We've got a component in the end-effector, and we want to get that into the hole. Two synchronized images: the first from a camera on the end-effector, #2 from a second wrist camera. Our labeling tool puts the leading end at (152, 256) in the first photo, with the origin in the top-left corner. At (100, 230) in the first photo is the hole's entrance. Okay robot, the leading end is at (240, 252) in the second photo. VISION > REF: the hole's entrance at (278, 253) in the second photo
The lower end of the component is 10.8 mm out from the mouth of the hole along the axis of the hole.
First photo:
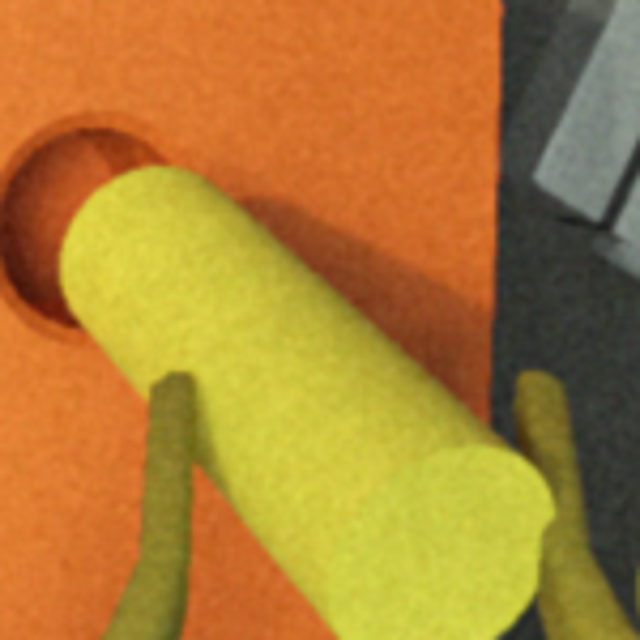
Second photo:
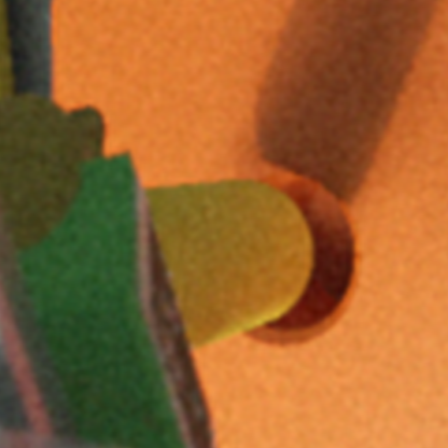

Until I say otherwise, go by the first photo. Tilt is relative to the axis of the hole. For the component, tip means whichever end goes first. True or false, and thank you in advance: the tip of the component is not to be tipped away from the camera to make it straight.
False
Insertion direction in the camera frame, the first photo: [-0.41, -0.20, 0.89]
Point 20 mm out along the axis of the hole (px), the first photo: (176, 252)
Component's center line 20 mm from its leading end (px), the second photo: (185, 265)
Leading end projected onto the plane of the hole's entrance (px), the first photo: (112, 245)
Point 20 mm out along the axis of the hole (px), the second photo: (185, 270)
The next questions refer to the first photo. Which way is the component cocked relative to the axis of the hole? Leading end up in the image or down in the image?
Up
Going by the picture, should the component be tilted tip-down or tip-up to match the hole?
tip-down
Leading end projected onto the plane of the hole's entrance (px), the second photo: (288, 244)
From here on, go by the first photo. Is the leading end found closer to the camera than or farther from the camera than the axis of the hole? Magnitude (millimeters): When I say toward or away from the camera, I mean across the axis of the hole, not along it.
Farther, 2 mm
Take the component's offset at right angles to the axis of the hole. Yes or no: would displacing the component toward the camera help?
Yes
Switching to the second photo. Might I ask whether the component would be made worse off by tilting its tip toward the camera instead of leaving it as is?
No
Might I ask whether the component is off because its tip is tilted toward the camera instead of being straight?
No
